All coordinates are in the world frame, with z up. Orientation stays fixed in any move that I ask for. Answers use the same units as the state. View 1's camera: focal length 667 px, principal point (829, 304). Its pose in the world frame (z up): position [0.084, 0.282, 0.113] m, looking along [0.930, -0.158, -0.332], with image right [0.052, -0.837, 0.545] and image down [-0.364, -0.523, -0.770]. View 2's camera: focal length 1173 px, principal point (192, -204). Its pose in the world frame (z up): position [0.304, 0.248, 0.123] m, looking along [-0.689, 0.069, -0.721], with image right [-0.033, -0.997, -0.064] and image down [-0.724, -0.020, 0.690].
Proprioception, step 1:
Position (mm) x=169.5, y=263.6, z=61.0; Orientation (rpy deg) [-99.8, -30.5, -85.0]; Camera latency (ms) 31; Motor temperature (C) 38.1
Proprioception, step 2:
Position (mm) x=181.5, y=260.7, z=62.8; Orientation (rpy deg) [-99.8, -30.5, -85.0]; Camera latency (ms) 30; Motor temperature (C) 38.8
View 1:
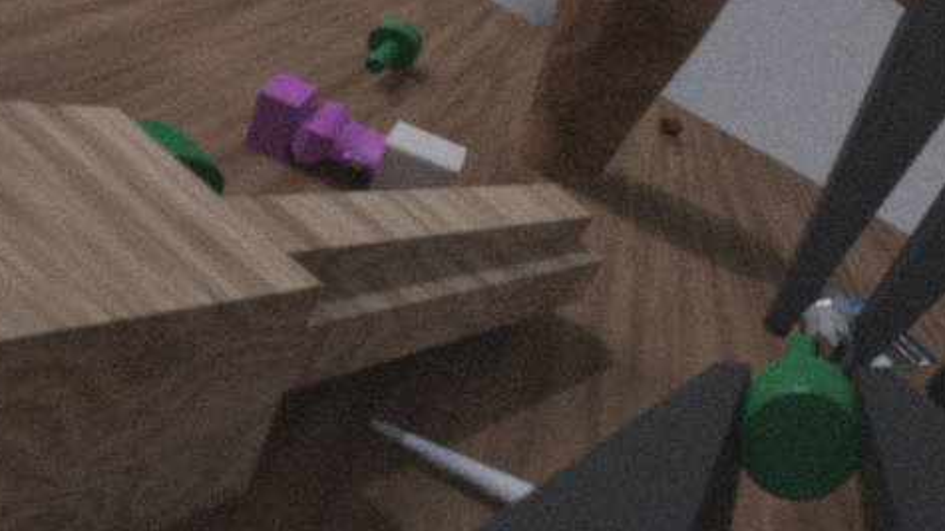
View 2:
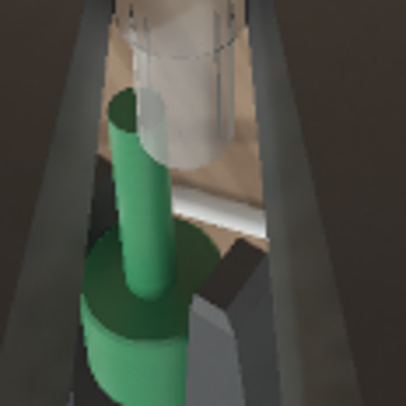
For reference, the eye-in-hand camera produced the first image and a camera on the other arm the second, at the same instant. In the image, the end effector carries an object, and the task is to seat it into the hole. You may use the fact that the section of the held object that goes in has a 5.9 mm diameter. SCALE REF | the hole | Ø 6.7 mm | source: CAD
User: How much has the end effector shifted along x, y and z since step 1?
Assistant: x=12.0, y=-2.9, z=1.8
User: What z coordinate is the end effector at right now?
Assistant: 62.8 mm
